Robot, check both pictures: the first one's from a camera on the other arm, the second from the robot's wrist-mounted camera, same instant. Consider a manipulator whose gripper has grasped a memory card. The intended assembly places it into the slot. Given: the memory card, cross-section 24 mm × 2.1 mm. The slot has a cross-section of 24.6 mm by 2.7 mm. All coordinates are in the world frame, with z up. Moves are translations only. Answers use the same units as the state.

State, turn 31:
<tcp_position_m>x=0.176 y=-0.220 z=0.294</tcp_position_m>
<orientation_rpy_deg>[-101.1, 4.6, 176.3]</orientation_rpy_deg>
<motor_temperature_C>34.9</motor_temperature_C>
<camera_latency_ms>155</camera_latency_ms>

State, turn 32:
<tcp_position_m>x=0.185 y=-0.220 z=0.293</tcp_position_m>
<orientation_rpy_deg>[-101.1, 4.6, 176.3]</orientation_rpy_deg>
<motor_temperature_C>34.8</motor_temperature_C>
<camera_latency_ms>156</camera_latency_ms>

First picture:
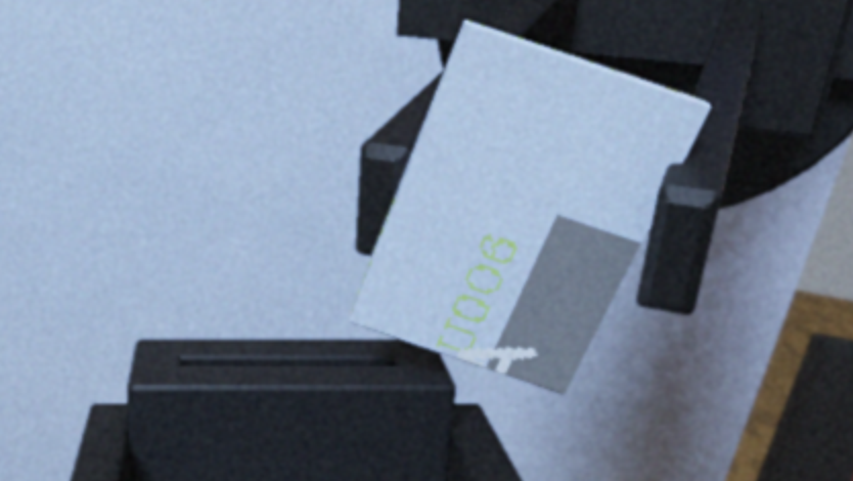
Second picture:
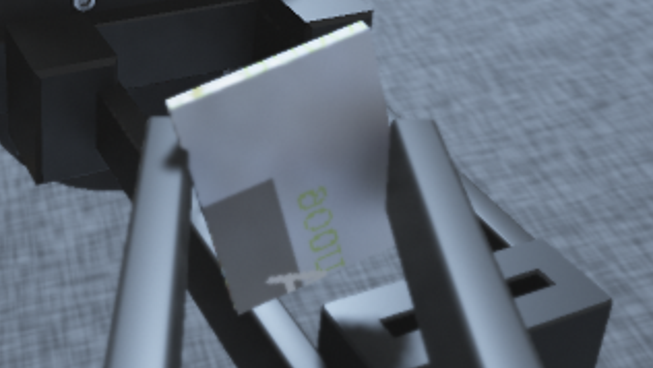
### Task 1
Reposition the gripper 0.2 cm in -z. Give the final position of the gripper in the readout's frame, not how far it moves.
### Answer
x=0.185 y=-0.220 z=0.291
